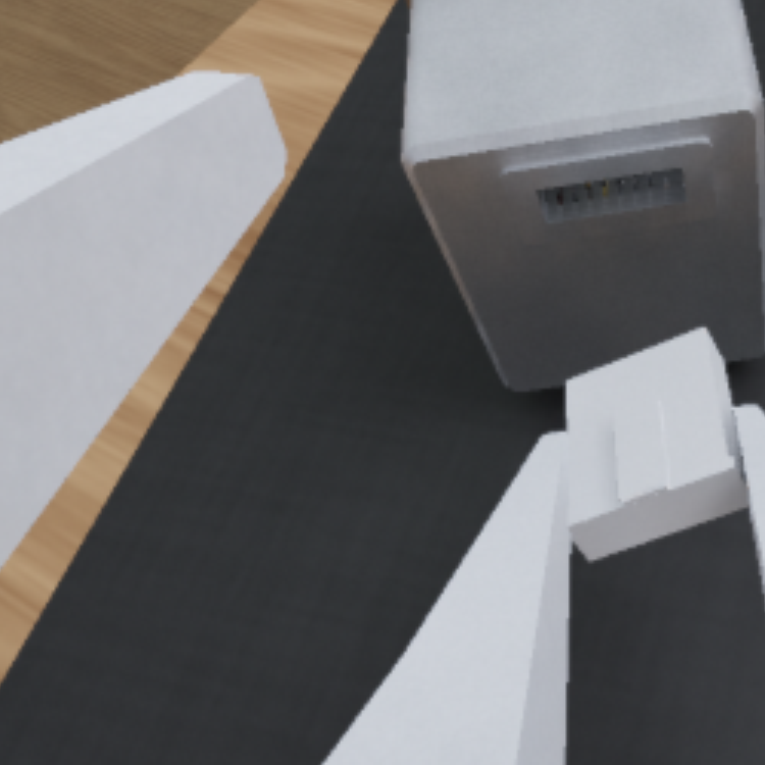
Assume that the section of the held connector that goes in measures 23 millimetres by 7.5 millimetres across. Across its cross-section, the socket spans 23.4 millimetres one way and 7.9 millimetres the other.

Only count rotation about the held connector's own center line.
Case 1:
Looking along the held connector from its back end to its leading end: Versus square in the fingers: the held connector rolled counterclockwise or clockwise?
Counterclockwise
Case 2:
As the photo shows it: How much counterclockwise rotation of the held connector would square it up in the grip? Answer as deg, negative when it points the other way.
-16
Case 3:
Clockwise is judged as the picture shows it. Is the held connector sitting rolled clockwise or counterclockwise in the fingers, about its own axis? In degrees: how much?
Counterclockwise, 16 degrees
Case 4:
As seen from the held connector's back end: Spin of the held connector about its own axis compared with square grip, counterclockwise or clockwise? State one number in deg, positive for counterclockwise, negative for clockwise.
16
